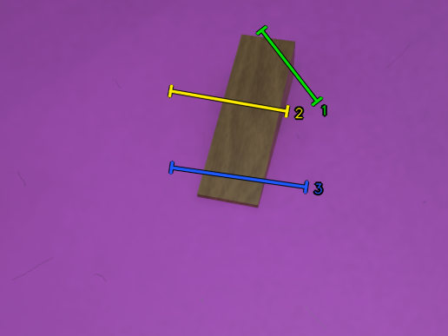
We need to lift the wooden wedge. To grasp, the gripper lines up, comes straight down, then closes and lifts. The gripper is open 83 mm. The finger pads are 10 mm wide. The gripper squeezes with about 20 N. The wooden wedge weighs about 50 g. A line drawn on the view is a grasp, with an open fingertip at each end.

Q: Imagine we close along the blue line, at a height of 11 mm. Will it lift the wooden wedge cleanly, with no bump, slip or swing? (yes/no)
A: no
